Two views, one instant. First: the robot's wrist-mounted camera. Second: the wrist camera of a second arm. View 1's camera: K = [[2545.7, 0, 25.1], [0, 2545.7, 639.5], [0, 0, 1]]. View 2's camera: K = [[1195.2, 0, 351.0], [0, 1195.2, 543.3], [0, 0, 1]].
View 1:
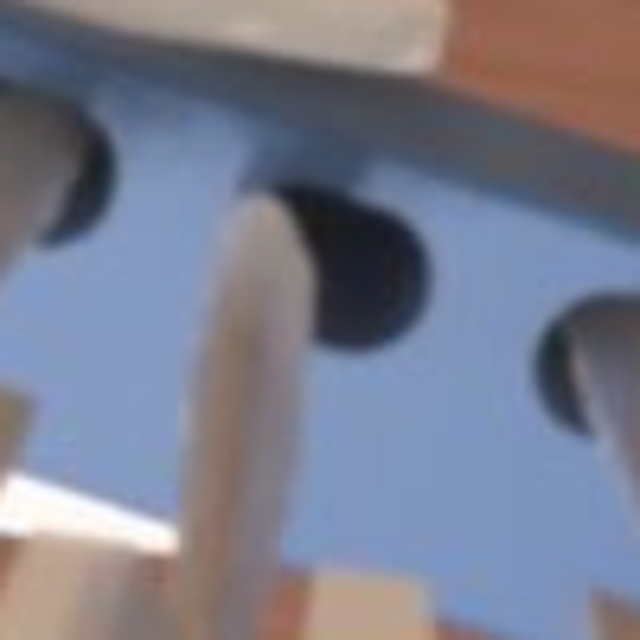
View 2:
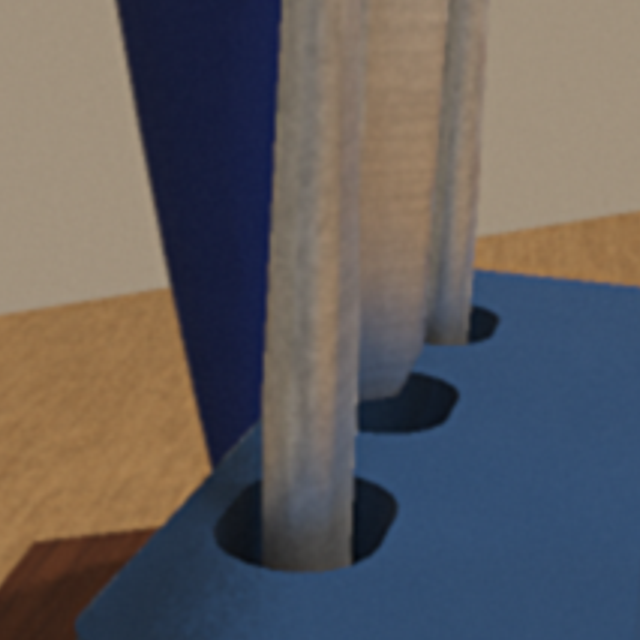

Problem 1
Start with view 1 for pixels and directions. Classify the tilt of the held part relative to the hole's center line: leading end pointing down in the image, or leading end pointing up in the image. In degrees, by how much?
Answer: 0°
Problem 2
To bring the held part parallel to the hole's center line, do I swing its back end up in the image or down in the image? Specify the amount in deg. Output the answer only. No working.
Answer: 0°
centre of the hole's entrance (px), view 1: (326, 269)
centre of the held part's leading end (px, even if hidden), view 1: (271, 245)
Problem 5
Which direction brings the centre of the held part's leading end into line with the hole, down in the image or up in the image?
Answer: down
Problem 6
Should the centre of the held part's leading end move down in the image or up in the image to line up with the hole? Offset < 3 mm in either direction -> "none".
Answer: none
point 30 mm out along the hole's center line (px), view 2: (409, 49)
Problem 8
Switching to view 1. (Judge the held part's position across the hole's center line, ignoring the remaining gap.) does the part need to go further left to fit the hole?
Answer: no
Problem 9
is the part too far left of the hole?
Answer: yes
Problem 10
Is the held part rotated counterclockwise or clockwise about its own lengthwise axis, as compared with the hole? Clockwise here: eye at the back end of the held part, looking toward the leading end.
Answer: clockwise
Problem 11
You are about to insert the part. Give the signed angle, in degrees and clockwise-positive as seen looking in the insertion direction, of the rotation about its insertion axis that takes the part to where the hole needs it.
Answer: -48°
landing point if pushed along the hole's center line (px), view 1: (272, 238)
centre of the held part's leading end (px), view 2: (367, 392)
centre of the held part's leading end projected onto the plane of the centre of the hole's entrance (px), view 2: (366, 416)
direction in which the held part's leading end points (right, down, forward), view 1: [0.13, -0.38, 0.92]
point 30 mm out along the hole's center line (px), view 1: (318, 378)
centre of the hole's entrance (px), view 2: (388, 399)
